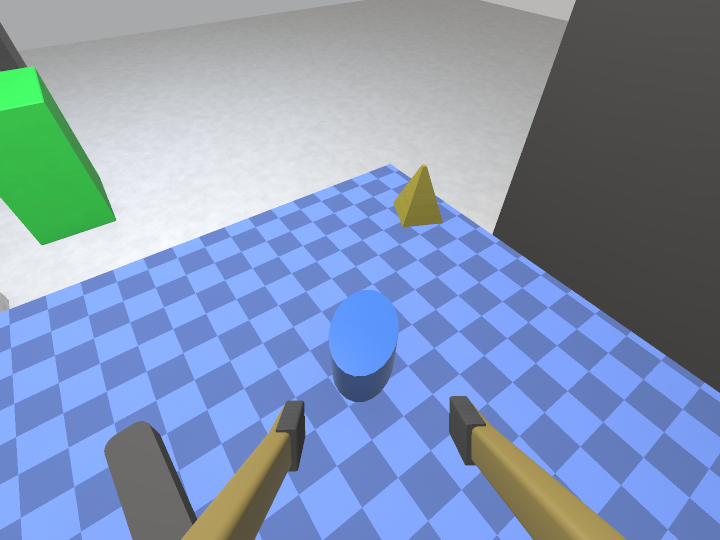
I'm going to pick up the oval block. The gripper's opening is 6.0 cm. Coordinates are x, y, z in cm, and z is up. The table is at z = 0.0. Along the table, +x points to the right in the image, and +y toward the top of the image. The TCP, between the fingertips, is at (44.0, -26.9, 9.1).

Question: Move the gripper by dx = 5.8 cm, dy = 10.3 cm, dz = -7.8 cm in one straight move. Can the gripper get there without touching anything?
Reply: No.

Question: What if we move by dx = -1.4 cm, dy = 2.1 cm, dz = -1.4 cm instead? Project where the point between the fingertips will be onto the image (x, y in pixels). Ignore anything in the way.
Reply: (345, 385)

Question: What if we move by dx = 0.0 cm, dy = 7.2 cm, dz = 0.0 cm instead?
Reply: (373, 285)
